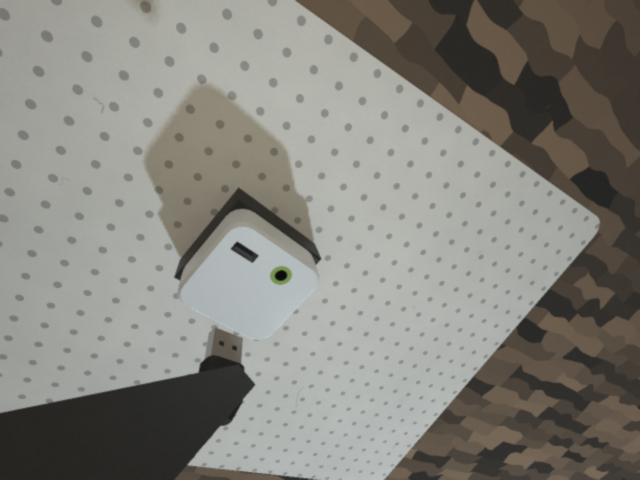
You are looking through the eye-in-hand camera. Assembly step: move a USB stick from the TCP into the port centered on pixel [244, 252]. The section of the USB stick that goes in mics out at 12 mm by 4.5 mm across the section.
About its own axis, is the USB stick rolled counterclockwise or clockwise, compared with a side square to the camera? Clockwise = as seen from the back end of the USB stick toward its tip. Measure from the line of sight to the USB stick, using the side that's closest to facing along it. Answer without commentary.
Clockwise
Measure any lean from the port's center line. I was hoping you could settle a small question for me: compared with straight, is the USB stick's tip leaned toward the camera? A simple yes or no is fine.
Yes
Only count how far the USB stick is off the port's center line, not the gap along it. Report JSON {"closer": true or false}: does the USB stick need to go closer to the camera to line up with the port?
{"closer": true}
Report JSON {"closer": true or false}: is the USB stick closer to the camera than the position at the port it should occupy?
{"closer": false}
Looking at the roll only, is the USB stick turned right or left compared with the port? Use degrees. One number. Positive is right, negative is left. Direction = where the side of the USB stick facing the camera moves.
-2
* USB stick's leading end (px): (226, 335)
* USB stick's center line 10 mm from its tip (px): (223, 359)
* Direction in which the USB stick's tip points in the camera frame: [-0.12, -0.63, 0.77]
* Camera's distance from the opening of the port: 15.8 cm
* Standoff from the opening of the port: 38.9 mm
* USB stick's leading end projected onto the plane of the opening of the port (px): (229, 279)
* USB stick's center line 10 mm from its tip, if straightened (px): (224, 355)
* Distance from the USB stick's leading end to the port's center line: 15.9 mm
